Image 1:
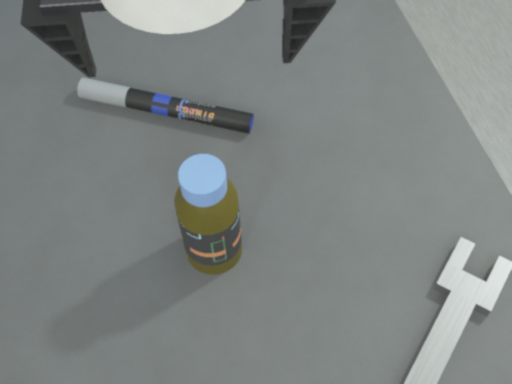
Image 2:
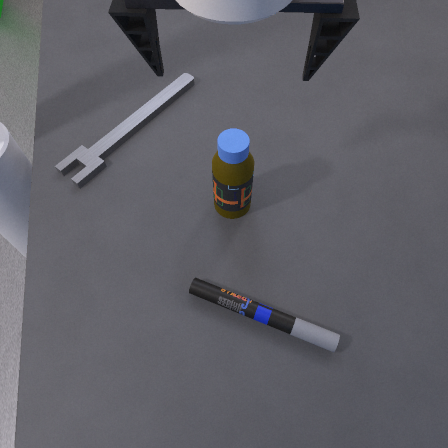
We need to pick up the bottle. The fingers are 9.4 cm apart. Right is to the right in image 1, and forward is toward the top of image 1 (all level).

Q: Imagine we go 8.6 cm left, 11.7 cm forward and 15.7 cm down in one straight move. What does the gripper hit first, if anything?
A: Nothing
